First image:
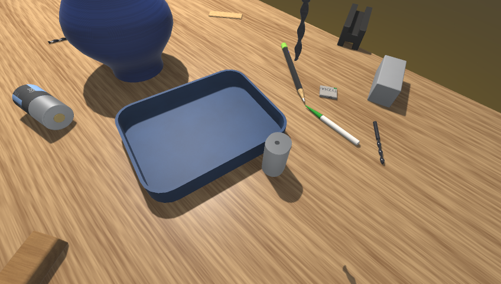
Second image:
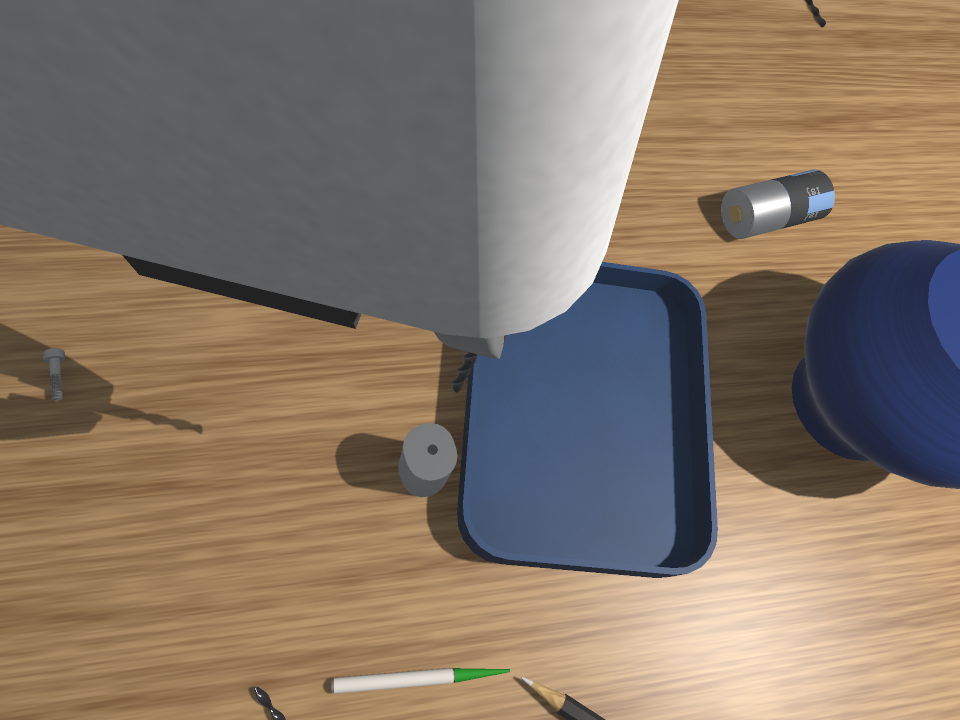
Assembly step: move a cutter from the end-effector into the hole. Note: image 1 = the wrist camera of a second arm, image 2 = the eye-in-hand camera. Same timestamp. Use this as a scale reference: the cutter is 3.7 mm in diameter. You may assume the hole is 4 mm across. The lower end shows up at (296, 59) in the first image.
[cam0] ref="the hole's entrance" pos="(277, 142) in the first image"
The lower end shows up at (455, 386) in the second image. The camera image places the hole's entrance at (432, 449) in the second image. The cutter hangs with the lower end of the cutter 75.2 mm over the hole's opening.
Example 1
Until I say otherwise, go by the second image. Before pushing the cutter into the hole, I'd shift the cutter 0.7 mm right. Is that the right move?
No. Swing the cutter's top 2° left, pivoting on its lower end. Then make that move, and guide it straight in.
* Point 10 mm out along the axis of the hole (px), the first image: (278, 134)
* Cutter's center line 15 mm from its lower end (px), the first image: (300, 31)
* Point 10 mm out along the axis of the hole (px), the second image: (435, 443)
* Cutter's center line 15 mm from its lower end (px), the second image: (464, 367)
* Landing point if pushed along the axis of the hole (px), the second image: (430, 449)
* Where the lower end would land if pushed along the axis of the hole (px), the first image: (277, 143)
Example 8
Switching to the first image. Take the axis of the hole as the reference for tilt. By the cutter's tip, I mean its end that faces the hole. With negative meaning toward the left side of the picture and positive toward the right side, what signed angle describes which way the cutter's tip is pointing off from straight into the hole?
+3°
